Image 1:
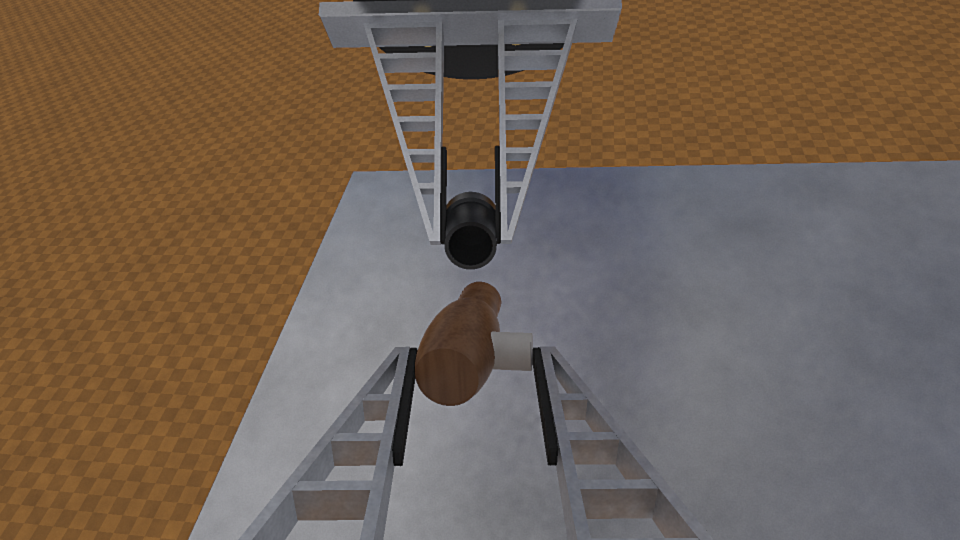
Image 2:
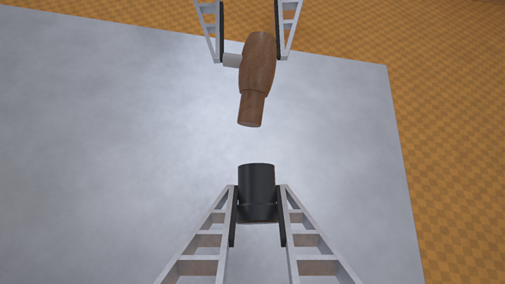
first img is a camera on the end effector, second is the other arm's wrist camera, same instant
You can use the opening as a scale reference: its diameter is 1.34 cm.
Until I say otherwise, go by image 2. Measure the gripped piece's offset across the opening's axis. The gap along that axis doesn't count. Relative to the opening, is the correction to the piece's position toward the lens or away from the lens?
Toward the lens

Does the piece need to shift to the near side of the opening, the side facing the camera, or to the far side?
near

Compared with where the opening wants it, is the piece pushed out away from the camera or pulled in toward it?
Pushed out

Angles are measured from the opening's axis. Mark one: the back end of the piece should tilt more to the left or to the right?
left

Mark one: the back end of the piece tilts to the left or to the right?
right

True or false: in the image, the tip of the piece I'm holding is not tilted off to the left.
False

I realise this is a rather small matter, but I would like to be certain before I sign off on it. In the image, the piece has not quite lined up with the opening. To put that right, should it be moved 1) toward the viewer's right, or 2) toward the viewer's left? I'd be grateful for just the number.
1

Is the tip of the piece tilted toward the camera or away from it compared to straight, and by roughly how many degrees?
Away from the camera, 8°
